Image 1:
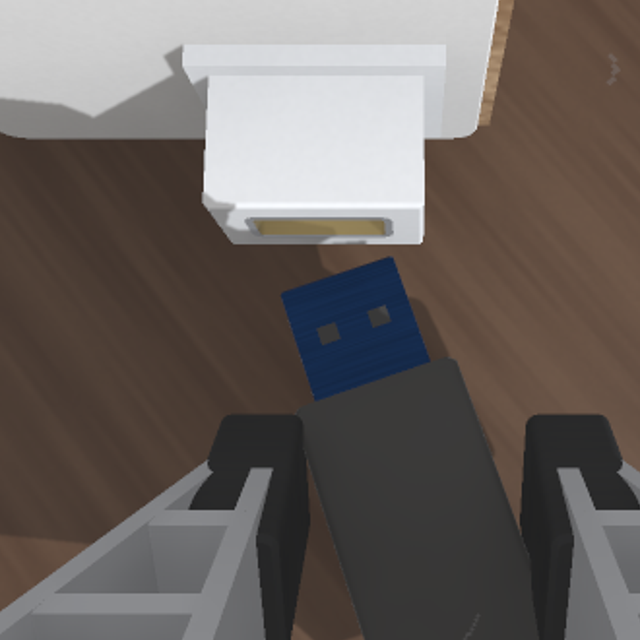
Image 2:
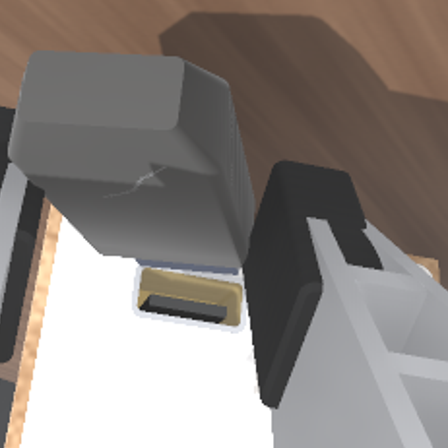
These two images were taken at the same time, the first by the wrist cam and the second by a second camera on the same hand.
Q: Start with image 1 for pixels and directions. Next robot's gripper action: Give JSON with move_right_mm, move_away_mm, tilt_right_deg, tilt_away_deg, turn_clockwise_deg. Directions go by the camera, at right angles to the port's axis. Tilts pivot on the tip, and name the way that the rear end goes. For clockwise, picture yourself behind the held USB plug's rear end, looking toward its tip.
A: {"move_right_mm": -1.9, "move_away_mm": -4.0, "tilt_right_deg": -19, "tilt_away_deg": 6, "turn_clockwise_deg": 0}
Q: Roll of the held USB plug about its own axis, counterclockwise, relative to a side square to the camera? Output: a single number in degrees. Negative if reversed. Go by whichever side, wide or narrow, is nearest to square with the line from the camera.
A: 0
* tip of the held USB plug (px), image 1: [338, 279]
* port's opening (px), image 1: [320, 227]
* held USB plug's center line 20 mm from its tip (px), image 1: [401, 464]
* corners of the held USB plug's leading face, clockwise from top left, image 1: [279, 292], [392, 254], [394, 267], [285, 304]
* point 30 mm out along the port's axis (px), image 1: [314, 538]
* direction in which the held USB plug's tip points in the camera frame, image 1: [-0.33, -0.91, 0.23]
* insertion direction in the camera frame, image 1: [0.00, -0.98, 0.19]
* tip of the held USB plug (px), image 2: [190, 252]
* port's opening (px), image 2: [190, 296]
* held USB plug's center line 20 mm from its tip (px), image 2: [164, 204]
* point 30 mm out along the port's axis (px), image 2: [259, 228]
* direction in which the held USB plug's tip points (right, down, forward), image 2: [0.17, 0.44, 0.88]
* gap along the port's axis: 4 mm
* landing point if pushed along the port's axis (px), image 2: [182, 261]
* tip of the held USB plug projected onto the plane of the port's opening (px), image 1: [338, 239]
